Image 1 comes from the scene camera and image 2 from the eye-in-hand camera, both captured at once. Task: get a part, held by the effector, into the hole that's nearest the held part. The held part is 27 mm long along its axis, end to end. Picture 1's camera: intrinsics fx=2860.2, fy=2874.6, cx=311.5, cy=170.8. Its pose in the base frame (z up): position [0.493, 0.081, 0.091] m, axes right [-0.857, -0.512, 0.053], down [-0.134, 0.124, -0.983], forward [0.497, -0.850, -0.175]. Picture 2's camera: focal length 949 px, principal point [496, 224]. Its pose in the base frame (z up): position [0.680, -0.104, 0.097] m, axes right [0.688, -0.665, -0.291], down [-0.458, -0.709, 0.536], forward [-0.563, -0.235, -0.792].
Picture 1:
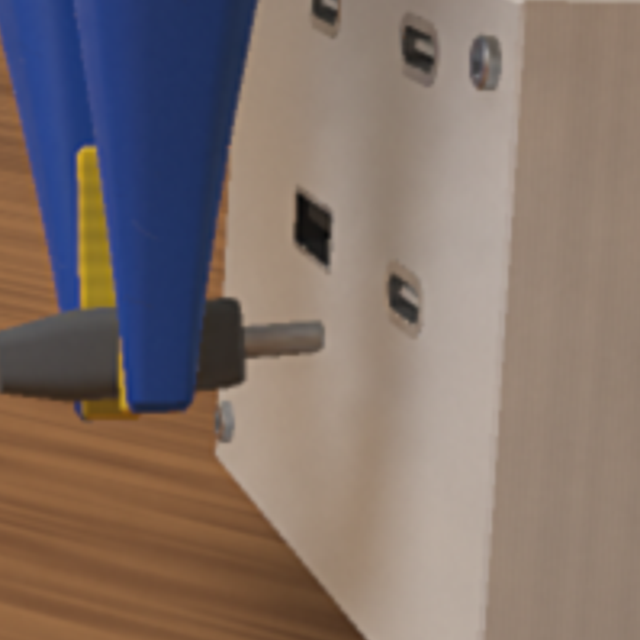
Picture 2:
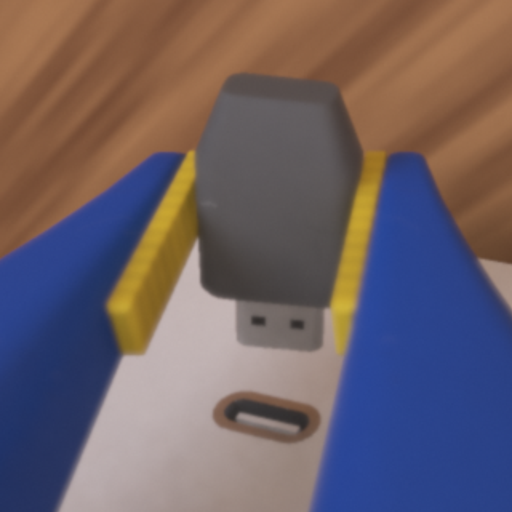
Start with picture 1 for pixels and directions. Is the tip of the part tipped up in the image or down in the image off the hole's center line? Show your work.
Tip at [317, 336]
20 mm back along its center line: [78, 356]
If it were straight, that would be at [81, 339]
The difference has a component of 17.2 px down in the image
At about 12.32 px/mm, that's 17.2 / 12.32 = 1.4 mm
Its tail end leans asin(1.4 / 20) = 4° that way, so its tip points up in the image
Final answer: Up

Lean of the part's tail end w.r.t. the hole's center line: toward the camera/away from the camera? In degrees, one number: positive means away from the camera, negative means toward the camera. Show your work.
If it were straight, the part would be seen about 74° from end-on
It's seen about 81° from end-on
Its tail end leans 81 - 74 = 7° away from the camera, so its tip points toward the camera
Final answer: 7

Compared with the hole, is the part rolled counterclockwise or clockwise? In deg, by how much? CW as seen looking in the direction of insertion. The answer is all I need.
Counterclockwise, 17°

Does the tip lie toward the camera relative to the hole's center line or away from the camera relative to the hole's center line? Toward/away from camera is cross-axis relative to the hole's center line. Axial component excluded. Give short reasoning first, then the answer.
Picture 1: tip at [317, 336], hole at [403, 299]
Picture 2: tip at [280, 342], hole at [266, 416]
Let g be the gap along the axis, d the offset away from picture 1's camera, and s the offset downward in picture 1
s ≈ 3.1 mm
In picture 1 it looks 7.2 mm out along the axis: 0.96 g + 0.3 d = 7.2
In picture 2 it looks 2.5 mm across the axis (right is positive): 0.93 d + 0.38 s = 2.5
Solving: g = 7.1 mm, d = 1.4 mm
Final answer: Away

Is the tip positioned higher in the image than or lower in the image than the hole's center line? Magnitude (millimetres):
Lower, 3.1 mm
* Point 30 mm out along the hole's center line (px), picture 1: [48, 301]
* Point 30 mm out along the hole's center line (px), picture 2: [216, 151]
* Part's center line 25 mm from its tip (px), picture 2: [280, 105]
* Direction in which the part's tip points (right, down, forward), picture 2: [-0.12, 0.86, 0.50]
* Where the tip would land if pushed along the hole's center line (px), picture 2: [289, 395]
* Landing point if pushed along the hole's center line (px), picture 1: [398, 335]

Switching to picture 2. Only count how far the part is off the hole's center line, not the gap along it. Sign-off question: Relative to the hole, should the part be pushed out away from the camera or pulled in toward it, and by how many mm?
In toward the camera, 2.3 mm

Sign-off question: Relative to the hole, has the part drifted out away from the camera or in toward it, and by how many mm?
Out away from the camera, 2.3 mm
